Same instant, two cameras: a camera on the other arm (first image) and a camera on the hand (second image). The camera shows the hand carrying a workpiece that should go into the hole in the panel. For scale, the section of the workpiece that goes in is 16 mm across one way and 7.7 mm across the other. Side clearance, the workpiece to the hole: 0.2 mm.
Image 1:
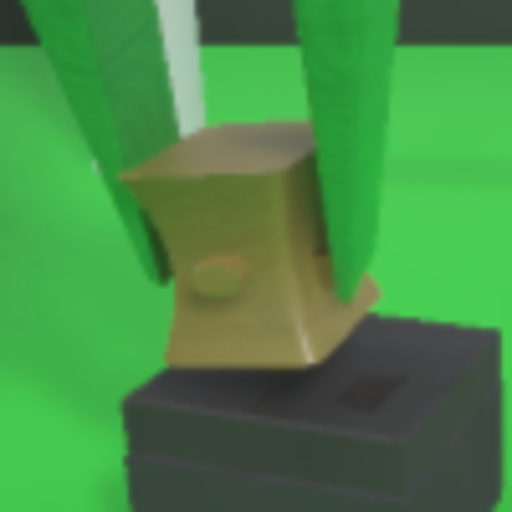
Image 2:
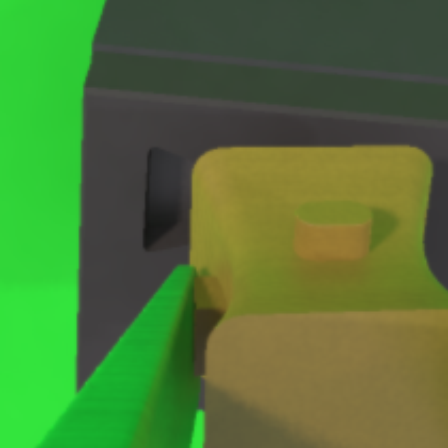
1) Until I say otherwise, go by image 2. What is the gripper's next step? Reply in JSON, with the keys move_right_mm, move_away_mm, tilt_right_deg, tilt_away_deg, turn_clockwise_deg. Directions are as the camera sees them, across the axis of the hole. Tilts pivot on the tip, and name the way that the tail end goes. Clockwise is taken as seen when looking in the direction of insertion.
{"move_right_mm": -16.1, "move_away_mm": -1.4, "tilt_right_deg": -7, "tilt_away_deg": 2, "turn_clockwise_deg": 3}
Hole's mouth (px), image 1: (369, 392)
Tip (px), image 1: (284, 355)
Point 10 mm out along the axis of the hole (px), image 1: (367, 337)
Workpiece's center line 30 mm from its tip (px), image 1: (248, 183)
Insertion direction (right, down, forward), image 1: [-0.02, 0.89, 0.45]
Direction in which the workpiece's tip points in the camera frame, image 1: [0.10, 0.88, 0.46]
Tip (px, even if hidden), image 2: (301, 239)
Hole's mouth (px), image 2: (176, 203)
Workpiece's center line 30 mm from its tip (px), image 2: (336, 404)
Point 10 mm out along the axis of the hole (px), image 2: (169, 251)
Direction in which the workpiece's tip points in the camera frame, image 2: [-0.14, -0.46, 0.88]
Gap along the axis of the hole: 4.1 mm
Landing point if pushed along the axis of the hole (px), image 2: (301, 220)
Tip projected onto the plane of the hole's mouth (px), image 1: (285, 377)
